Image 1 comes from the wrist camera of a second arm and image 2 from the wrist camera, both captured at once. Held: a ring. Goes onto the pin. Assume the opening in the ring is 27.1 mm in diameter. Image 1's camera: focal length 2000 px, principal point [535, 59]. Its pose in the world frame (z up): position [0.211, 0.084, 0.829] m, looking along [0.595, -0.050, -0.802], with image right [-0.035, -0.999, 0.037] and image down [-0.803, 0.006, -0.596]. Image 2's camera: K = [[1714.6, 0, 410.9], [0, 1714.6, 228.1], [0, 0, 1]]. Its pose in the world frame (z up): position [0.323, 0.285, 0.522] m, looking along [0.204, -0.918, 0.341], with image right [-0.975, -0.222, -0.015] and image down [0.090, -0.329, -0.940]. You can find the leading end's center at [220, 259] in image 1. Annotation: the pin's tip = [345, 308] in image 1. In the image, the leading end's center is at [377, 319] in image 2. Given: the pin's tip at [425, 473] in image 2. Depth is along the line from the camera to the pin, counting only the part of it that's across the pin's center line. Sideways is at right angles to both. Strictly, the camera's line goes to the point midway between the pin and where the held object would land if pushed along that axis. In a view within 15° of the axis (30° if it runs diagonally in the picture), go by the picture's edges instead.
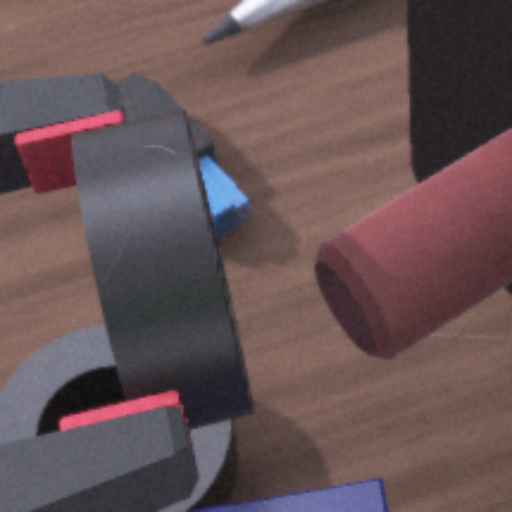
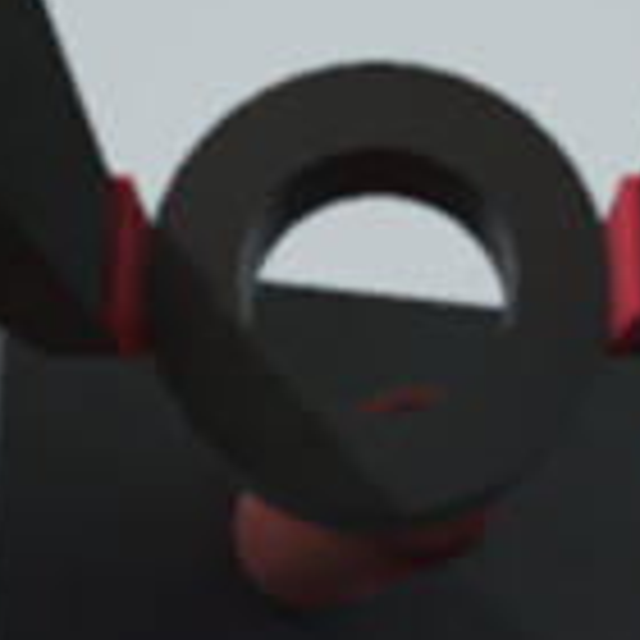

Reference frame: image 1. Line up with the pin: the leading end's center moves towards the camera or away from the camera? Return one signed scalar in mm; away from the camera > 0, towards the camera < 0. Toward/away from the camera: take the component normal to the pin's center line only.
6.3

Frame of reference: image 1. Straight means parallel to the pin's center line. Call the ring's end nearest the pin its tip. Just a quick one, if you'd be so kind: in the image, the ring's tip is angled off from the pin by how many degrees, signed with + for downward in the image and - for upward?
+18°

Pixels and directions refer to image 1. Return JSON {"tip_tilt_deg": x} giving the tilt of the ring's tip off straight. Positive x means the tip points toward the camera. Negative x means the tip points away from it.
{"tip_tilt_deg": 13}

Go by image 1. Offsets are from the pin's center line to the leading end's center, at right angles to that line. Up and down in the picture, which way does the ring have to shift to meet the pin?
Down

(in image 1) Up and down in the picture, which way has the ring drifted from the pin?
Up
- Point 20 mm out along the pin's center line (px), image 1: [232, 378]
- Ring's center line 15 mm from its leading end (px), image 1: [118, 284]
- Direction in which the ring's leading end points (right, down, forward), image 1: [0.96, -0.22, 0.16]
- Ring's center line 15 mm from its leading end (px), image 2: [377, 280]
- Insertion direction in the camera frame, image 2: [-0.38, 0.32, 0.87]
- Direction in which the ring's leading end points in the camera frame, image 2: [-0.02, 0.30, 0.95]
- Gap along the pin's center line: 13.9 mm
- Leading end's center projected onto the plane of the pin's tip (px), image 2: [332, 353]
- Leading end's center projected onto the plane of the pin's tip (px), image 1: [299, 212]
